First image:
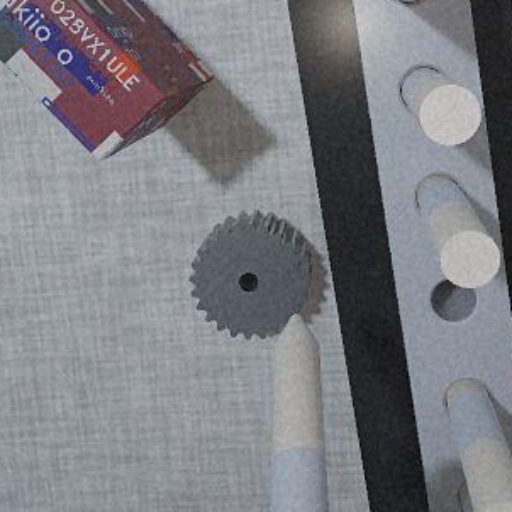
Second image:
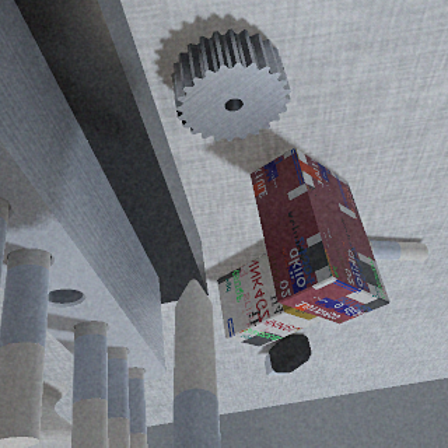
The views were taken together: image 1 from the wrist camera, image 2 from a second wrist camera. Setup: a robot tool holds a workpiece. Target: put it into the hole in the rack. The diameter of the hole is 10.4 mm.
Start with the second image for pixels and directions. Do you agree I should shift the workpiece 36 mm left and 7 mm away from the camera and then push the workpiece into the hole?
Not yet. Swing the workpiece's back end 7° right and 21° away from the camera, pivoting on its leading end. Then make that move, and push it straight in.
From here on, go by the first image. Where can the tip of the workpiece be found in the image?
(296, 317)
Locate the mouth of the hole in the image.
(454, 301)
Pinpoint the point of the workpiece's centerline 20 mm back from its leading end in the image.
(297, 391)
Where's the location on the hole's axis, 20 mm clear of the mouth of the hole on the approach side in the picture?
(469, 343)
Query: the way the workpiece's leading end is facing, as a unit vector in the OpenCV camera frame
[-0.04, -0.47, 0.88]
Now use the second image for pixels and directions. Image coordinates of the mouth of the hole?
(63, 298)
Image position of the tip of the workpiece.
(193, 282)
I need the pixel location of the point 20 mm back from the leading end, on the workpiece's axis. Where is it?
(194, 343)
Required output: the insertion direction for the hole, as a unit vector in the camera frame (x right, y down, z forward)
[-0.13, -0.75, 0.65]
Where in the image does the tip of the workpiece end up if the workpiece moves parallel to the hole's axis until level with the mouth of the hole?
(192, 276)
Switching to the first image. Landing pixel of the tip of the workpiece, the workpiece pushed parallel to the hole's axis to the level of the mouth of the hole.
(296, 314)
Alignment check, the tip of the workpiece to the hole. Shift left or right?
right
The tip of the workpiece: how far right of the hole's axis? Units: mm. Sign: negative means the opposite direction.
-36
